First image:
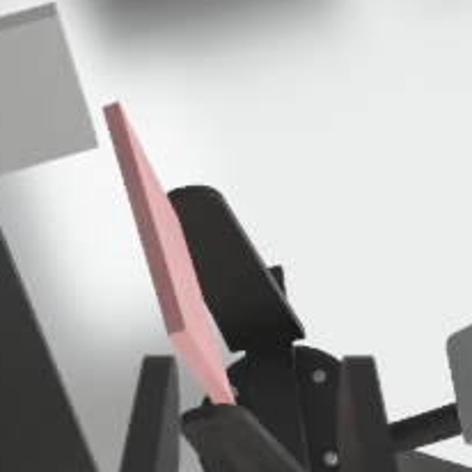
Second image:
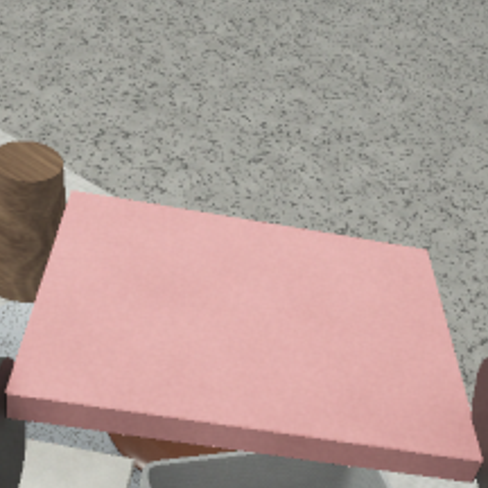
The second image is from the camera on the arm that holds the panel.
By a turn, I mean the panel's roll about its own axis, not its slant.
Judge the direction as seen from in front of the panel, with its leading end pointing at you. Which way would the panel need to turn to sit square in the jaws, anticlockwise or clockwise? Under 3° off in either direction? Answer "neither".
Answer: Clockwise
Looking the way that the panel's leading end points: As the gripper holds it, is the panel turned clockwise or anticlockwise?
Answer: Clockwise
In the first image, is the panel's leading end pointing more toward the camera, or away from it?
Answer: Toward
